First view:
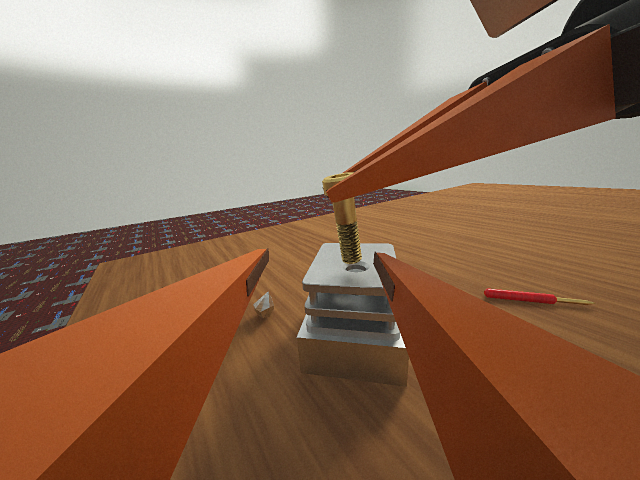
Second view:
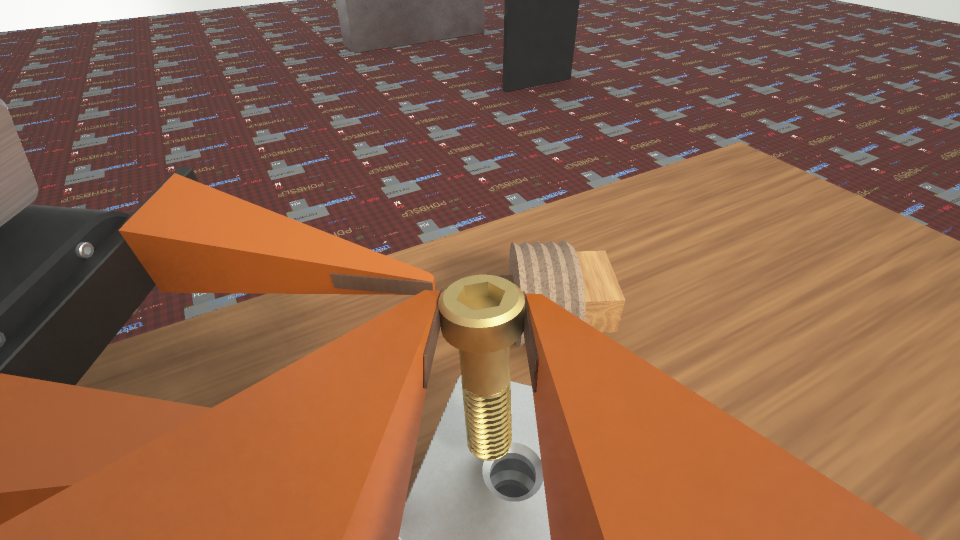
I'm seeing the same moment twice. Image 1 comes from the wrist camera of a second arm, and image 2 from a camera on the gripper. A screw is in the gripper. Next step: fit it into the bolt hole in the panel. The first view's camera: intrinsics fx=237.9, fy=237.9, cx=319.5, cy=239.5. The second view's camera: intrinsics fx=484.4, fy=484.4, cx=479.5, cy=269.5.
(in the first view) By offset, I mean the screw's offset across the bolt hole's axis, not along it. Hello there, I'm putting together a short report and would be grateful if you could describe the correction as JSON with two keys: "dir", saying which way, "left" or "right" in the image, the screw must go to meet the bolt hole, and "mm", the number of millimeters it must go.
{"dir": "right", "mm": 2.2}

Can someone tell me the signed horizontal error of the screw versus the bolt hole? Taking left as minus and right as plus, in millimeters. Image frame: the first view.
-2.2 mm

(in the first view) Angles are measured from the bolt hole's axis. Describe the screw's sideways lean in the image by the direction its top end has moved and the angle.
Left, 6°

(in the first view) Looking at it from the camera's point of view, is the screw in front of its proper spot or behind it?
front

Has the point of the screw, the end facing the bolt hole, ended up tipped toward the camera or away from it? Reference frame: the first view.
Away from it

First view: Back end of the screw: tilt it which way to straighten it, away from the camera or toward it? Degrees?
Away from the camera, 4°
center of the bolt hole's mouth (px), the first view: [355, 266]
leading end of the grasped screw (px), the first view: [351, 259]
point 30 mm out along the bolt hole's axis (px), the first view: [355, 219]
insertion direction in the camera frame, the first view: [0.06, 0.95, 0.32]
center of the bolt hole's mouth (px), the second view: [513, 470]
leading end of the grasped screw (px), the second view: [489, 442]
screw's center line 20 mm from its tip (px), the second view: [486, 389]
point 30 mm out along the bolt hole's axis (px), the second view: [518, 405]
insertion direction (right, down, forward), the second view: [0.00, 0.77, 0.64]
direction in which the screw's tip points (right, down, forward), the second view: [0.05, 0.84, 0.54]
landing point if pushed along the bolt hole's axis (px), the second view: [489, 457]
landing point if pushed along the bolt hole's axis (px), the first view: [352, 271]
